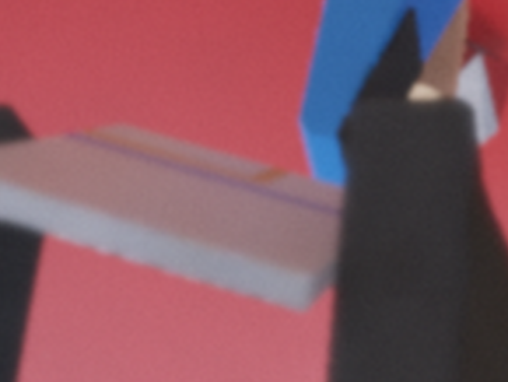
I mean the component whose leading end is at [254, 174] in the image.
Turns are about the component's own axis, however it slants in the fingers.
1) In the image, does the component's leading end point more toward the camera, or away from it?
away
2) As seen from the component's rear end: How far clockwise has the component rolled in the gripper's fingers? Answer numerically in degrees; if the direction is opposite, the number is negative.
+15
